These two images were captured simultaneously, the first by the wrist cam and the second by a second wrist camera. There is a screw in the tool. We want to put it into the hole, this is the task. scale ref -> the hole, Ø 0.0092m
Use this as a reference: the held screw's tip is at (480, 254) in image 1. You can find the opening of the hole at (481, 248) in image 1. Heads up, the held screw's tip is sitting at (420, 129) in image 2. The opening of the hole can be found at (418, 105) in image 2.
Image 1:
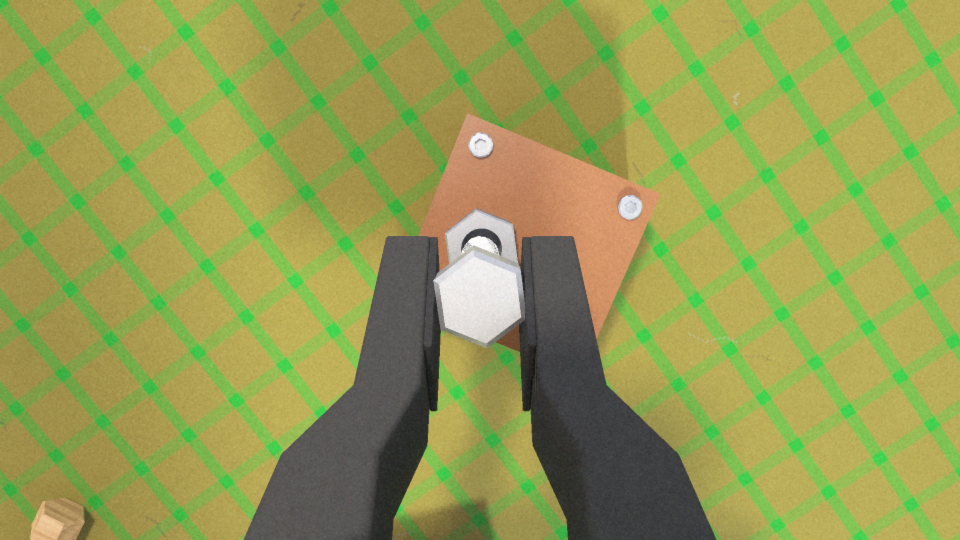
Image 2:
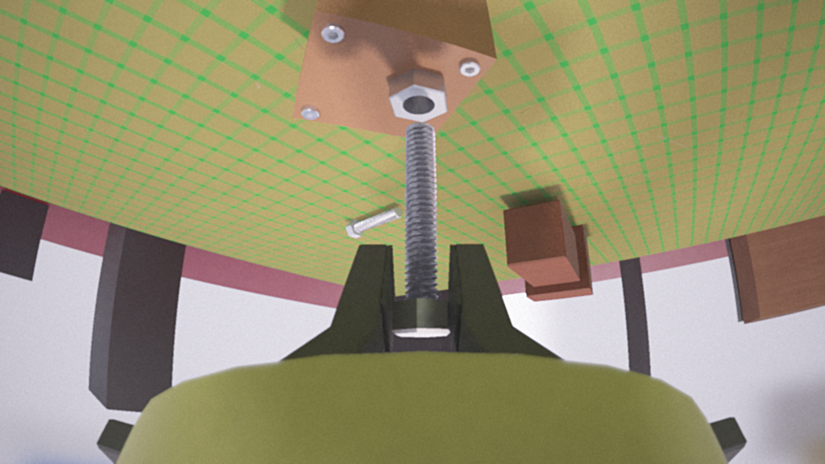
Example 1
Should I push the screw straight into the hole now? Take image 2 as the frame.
Yes. It's lined up and straight, so slide it straight in.
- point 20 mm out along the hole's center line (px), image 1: (481, 260)
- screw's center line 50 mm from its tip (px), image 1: (480, 295)
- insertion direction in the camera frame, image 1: [0.00, -0.14, 0.99]
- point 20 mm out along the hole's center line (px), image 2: (419, 167)
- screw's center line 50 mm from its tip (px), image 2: (421, 317)
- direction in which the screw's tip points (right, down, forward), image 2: [0.00, -0.95, 0.33]
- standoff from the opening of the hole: 0.84 cm
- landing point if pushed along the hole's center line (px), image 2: (419, 104)
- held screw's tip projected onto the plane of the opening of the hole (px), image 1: (480, 249)
